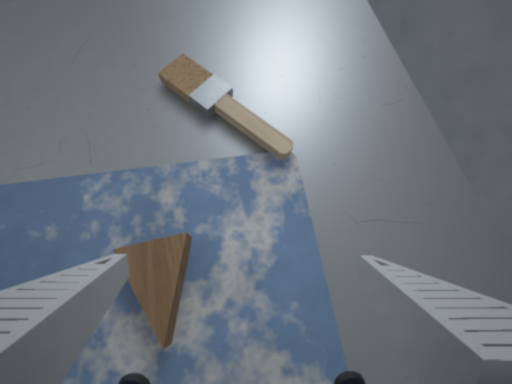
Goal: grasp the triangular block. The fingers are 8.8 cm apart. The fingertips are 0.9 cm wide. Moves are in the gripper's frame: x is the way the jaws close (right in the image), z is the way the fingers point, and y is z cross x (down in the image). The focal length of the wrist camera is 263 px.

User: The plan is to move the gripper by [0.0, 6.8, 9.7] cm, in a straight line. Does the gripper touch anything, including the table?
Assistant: Yes

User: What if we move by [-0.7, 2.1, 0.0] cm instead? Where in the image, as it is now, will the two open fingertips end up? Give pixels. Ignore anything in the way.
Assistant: [114, 312] and [334, 312]

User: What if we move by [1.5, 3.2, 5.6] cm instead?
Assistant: [197, 265] and [339, 265]
